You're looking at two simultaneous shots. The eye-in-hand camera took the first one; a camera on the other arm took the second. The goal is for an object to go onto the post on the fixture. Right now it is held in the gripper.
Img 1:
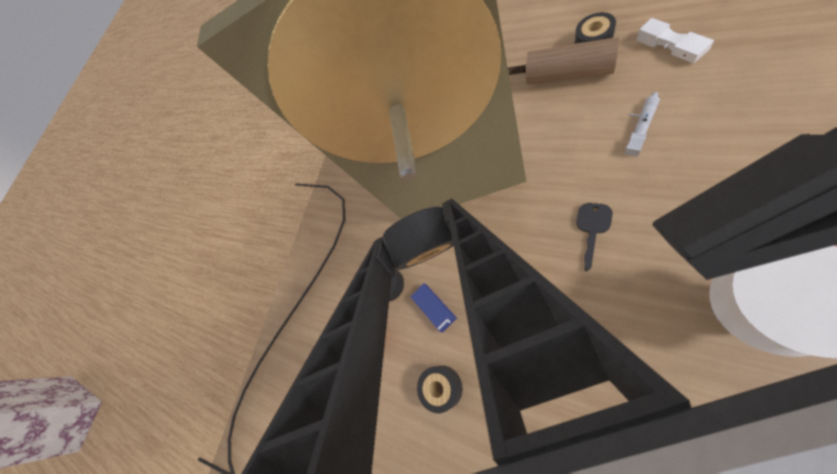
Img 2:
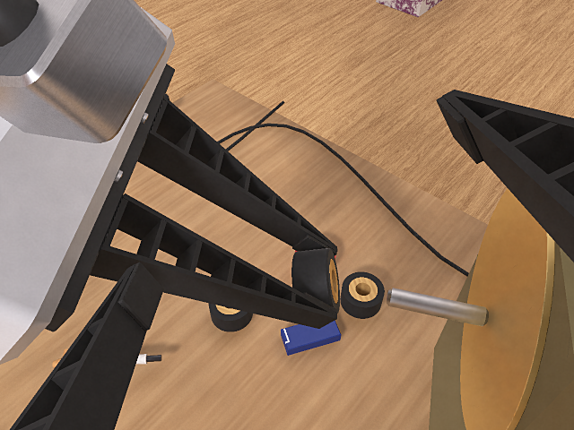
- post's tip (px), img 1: x=408, y=176
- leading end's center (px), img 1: x=413, y=222
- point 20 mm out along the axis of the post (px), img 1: x=415, y=212
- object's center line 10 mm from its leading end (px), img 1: x=422, y=242
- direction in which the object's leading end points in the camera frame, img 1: [-0.42, -0.89, 0.20]
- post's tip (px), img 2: x=387, y=296
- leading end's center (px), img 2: x=334, y=281
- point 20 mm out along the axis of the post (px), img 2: x=344, y=287
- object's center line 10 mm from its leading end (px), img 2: x=313, y=283
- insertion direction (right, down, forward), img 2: [0.97, 0.19, -0.16]
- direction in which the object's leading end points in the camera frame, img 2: [0.96, -0.13, -0.23]
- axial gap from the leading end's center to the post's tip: 25.2 mm
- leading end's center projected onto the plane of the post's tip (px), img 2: x=387, y=292
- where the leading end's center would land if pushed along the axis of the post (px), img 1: x=405, y=177
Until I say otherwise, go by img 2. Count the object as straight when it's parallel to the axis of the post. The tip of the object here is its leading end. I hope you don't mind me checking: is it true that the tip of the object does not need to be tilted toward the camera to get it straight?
Yes
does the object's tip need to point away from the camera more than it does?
yes
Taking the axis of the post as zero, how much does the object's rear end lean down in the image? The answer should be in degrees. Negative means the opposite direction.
17
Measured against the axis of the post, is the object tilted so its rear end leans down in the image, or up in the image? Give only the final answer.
down
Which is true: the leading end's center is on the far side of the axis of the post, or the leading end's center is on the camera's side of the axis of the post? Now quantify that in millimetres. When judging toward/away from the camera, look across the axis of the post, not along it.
0.5 mm to the far side
